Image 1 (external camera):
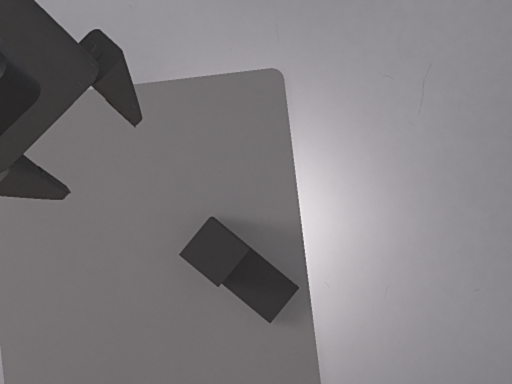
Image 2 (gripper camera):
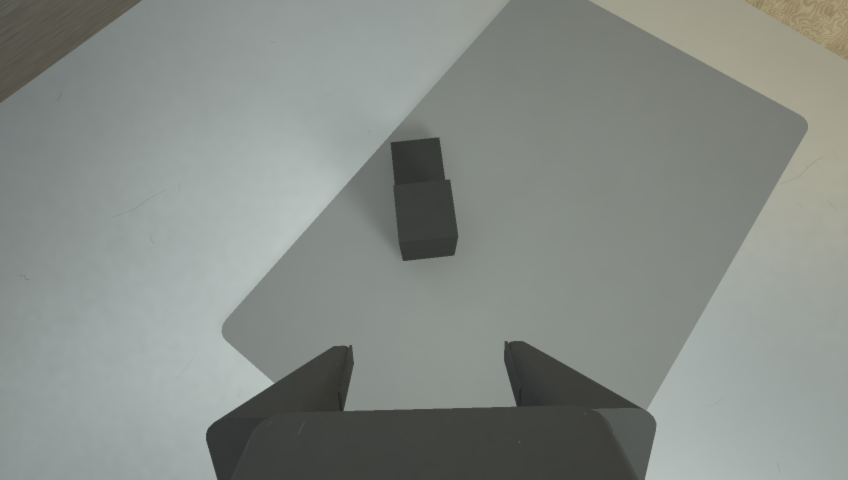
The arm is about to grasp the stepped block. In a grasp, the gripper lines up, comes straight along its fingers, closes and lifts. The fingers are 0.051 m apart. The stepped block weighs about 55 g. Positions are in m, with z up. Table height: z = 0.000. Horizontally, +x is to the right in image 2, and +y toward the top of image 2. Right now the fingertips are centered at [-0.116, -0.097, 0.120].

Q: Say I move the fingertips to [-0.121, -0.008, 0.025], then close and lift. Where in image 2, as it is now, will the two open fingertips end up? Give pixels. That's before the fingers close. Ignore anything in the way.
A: [377, 212] and [462, 210]

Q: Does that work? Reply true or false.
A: true

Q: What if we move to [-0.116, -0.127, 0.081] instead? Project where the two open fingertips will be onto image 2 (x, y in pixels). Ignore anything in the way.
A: [365, 438] and [492, 435]

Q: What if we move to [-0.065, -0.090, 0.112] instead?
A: [499, 336] and [641, 333]

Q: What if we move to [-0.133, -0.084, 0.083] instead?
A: [328, 329] and [447, 326]

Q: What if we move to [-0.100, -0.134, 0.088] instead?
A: [404, 458] and [537, 455]
